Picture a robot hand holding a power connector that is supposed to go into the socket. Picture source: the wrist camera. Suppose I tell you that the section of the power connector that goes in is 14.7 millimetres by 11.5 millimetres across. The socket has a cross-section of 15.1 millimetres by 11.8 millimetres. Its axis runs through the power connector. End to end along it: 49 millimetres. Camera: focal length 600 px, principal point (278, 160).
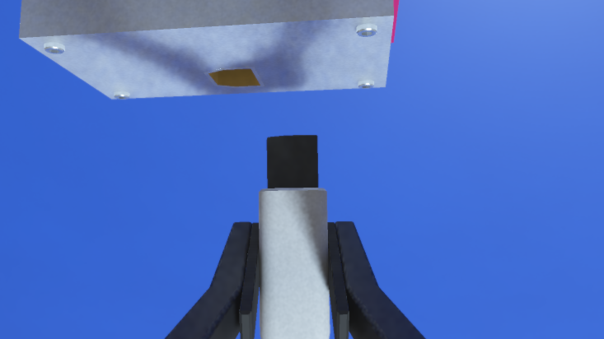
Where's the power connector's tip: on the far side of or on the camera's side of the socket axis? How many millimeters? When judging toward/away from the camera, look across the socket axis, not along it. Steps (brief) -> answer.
Tip at (291, 139), socket at (234, 78)
Gap along the axis ≈ 20.7 mm
Pushed straight in, it lands at (291, 56)
Its miss has a component of 22.3 px towards the camera
Scale that way ≈ 1.27 px/mm
Offset = 22.3 / 1.27 = 17.6 mm
Answer: 17.6 mm to the camera's side

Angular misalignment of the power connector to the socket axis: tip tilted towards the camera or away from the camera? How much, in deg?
3° towards

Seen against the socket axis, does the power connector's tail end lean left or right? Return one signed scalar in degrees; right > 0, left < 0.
1

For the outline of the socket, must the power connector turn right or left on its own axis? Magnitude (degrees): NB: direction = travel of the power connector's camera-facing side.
7° left

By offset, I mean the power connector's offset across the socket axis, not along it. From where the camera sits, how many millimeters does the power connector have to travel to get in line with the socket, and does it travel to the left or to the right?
14.5 mm, to the left
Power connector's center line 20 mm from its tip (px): (293, 224)
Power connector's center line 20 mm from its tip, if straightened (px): (292, 224)
